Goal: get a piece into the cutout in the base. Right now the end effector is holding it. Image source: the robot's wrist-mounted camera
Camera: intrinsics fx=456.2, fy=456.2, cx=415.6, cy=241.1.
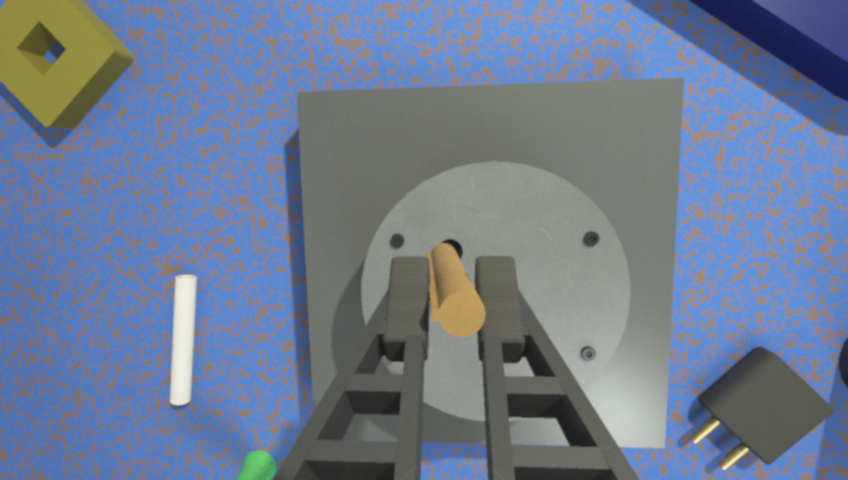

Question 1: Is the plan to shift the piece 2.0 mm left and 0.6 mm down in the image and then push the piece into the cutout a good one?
Not yet. That move goes the wrong way. Tilt the piece's rear end 3.9° left, pivoting on its tip. Shift the piece 2.0 mm right and 0.6 mm down in the image. Then guide it straight in.
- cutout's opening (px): [450, 251]
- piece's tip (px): [443, 256]
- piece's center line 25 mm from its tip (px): [448, 272]
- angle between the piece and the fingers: 40.2°
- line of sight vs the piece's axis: 9.7°
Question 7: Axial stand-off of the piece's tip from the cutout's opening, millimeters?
Unclear when looking along the axis: about 10 to 26 mm. A look from the side would settle it.
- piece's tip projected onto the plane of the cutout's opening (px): [444, 249]
